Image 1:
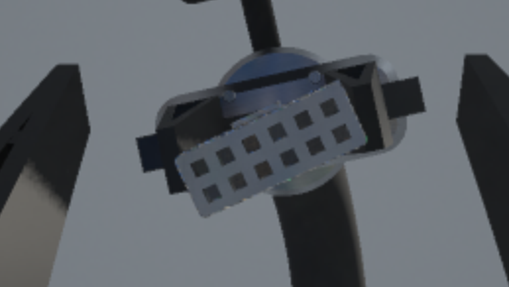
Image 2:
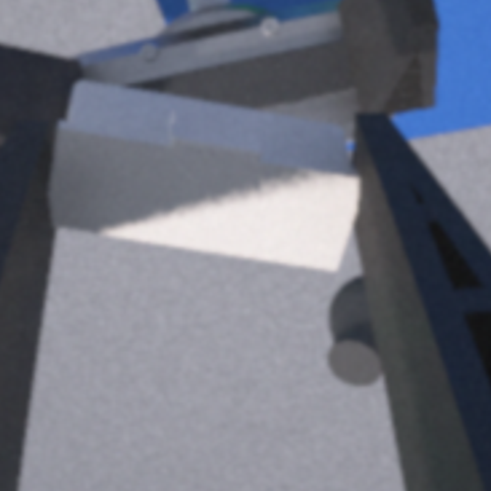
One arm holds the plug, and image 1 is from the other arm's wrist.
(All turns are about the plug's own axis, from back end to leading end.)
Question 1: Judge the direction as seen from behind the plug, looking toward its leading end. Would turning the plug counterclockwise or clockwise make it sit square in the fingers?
Counterclockwise
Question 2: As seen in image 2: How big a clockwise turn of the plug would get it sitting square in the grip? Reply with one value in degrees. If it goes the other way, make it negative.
-13
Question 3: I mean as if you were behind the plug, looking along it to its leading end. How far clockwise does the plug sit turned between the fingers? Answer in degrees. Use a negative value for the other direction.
13
